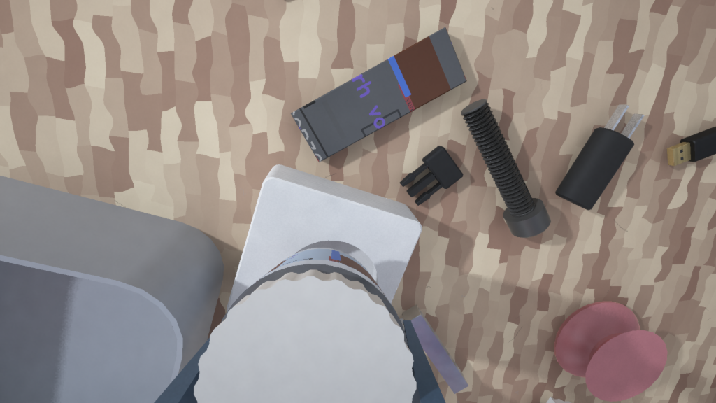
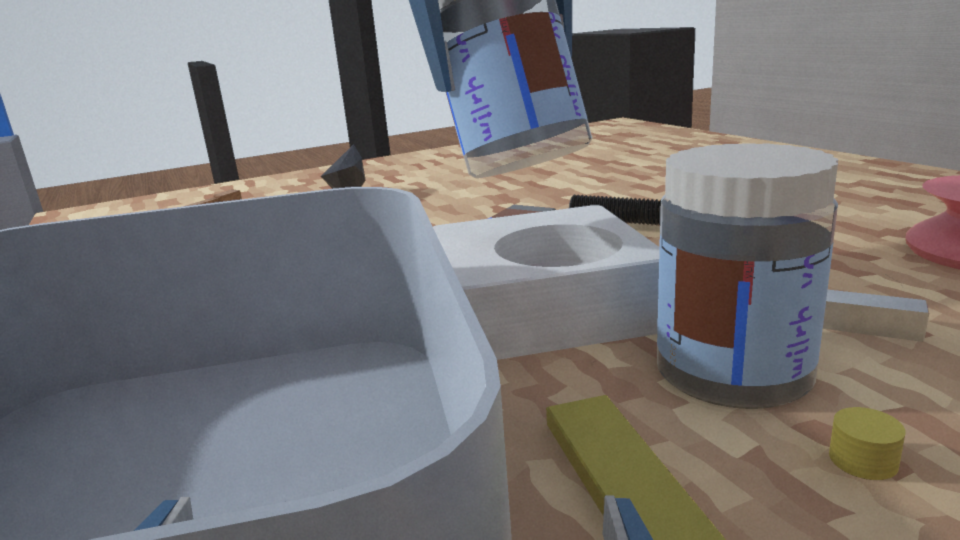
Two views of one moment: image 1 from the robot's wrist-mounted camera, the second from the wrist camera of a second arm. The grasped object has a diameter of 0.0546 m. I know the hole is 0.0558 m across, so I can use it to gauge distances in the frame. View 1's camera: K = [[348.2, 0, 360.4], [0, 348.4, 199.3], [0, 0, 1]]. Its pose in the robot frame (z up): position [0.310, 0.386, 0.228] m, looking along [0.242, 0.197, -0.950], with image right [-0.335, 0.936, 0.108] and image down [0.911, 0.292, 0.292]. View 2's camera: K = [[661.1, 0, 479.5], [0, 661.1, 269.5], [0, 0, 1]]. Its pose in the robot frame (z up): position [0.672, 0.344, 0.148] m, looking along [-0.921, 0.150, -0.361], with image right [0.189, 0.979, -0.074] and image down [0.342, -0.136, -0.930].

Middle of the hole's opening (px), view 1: (329, 285)
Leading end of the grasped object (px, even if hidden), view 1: (320, 306)
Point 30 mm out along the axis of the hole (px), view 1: (331, 318)
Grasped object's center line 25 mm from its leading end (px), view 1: (318, 322)
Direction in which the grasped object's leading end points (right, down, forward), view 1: [-0.08, 0.06, 0.99]
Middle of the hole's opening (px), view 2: (557, 243)
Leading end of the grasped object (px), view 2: (531, 161)
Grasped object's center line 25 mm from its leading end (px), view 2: (515, 104)
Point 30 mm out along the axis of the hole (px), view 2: (555, 176)
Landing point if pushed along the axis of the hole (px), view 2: (534, 240)
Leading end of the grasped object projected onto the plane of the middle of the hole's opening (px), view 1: (320, 269)

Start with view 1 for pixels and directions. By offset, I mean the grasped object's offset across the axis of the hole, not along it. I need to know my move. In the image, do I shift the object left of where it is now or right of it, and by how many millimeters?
Right of it, 4.9 mm

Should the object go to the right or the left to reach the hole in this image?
The right

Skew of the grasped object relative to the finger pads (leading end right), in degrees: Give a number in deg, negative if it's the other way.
-4

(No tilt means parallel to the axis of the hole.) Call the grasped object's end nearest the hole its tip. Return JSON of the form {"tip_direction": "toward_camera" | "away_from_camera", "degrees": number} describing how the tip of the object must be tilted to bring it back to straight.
{"tip_direction": "toward_camera", "degrees": 21}

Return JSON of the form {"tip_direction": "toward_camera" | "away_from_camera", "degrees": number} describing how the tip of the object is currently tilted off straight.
{"tip_direction": "away_from_camera", "degrees": 21}

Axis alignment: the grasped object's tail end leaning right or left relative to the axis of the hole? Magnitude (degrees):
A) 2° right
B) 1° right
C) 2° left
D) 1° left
C

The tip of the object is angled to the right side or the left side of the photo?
It is angled to the right side.

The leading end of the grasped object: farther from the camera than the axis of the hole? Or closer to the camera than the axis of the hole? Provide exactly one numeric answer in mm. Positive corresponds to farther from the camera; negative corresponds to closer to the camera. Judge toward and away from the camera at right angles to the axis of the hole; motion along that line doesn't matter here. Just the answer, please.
-10.5

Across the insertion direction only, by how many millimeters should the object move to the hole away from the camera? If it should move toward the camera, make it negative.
+10.5 mm
